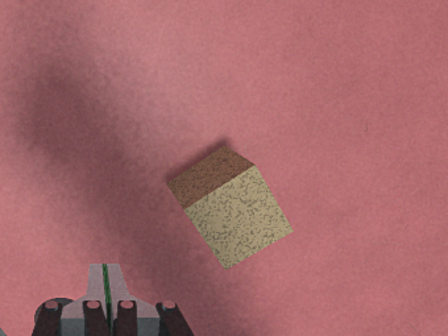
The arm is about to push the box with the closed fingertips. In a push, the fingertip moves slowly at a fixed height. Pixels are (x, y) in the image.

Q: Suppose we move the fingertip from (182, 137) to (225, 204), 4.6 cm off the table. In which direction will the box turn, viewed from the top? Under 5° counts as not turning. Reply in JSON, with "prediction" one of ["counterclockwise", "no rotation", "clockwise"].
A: {"prediction": "no rotation"}
